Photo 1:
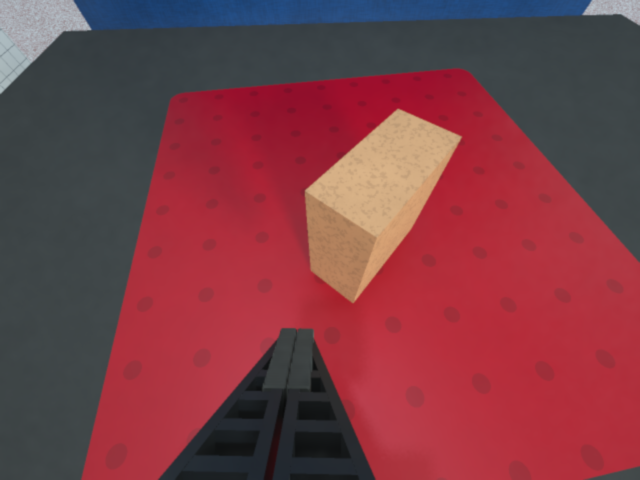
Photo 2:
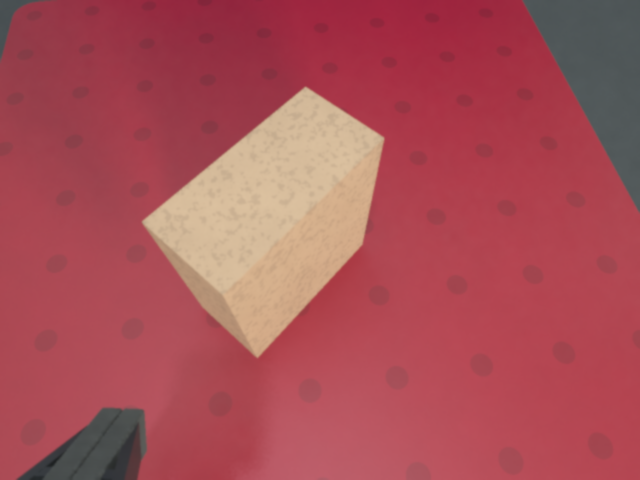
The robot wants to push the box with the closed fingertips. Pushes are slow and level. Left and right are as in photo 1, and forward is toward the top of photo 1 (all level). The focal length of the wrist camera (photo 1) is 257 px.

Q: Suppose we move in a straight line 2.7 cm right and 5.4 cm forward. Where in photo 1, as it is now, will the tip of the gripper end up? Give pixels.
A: (352, 237)

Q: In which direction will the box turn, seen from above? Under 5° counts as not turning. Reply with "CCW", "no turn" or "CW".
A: no turn

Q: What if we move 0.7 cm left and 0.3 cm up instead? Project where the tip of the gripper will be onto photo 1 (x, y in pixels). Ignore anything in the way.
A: (279, 344)

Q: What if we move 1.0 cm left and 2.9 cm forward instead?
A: (279, 282)

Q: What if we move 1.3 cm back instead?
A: (295, 380)

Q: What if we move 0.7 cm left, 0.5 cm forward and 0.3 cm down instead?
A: (282, 335)

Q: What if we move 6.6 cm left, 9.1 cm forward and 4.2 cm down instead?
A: (218, 224)
